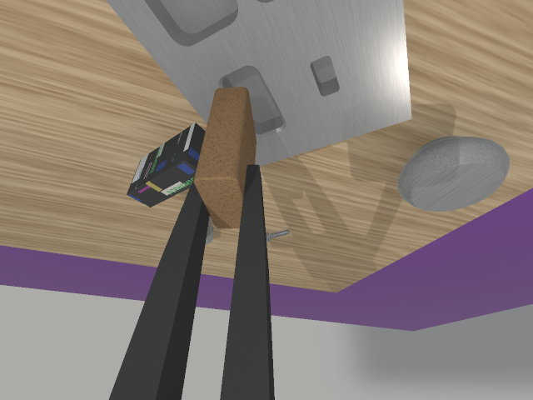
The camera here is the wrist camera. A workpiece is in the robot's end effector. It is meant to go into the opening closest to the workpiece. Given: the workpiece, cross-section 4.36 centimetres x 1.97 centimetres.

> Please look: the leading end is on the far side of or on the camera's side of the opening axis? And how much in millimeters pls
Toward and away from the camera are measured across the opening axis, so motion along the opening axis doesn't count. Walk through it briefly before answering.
Leading end at (237, 118), opening at (254, 106)
Gap along the axis ≈ 6.5 mm
Pushed straight in, it lands at (238, 111)
Its miss has a component of 7.8 px away from the camera
Scale that way ≈ 1.32 px/mm
Offset = 7.8 / 1.32 = 5.9 mm
So: Far side, 5.9 mm
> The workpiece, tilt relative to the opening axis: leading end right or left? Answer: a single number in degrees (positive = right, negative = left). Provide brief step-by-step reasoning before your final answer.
Leading end at (237, 118)
50 mm back along its center line: (228, 179)
If it were straight, that would be at (228, 179)
The difference has a component of 0.0 px right
At about 1.92 px/mm, that's 0.0 / 1.92 = 0.0 mm
Its rear end leans asin(0.0 / 50) = 0° that way
So: 0
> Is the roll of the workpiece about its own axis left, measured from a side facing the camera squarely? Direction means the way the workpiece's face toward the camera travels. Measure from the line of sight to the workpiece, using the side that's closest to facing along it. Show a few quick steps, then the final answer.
Across its leading end, its midline runs from (223, 119) to (251, 117)
Square to the camera, that would run from (223, 115) to (251, 120)
So it's rolled about 17° left
So: Yes
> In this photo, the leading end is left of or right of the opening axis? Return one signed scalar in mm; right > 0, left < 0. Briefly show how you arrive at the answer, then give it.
Leading end at (237, 118), opening at (254, 106)
Gap along the axis ≈ 6.5 mm
Pushed straight in, it lands at (238, 111)
Its miss has a component of 15.2 px left
Scale that way ≈ 1.58 px/mm
Offset = 15.2 / 1.58 = 9.6 mm
So: -9.6
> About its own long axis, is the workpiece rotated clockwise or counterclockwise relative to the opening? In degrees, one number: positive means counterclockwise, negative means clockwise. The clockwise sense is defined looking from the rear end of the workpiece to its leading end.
-21
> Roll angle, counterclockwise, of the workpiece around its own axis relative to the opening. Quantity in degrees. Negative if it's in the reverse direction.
-21
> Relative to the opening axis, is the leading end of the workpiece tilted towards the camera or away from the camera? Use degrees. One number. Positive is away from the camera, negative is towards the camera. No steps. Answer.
0
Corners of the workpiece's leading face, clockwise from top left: (215, 88), (246, 86), (256, 142), (230, 143)
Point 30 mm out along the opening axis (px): (251, 138)
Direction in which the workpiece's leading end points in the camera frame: [0.03, -0.82, 0.58]
